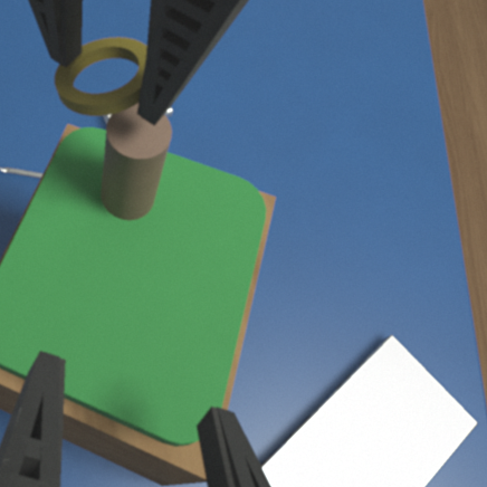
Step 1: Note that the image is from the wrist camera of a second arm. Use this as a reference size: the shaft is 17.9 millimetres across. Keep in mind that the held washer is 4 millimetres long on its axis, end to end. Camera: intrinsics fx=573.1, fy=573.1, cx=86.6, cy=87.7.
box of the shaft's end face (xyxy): [106, 102, 171, 158]
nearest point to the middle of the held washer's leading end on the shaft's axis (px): (143, 105)
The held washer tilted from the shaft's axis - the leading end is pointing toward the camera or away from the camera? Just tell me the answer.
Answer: toward
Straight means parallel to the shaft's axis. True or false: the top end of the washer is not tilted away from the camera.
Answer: False
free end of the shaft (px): (138, 129)
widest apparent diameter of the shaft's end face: 66 px
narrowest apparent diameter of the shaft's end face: 56 px
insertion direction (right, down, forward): [-0.01, 0.58, 0.82]
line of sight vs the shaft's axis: 31.7°
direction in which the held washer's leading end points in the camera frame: [0.24, 0.74, 0.63]
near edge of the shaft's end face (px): (136, 158)
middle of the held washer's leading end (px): (107, 80)
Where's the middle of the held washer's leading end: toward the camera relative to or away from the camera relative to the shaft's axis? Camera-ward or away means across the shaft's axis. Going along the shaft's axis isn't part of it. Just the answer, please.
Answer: away
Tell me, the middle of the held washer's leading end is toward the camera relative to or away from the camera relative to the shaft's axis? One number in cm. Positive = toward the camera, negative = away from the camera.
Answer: -0.6
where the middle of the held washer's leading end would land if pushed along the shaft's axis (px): (105, 105)
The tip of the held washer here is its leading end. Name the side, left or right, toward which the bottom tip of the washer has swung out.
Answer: right
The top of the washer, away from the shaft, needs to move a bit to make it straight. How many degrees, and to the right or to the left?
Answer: 16.2° to the right
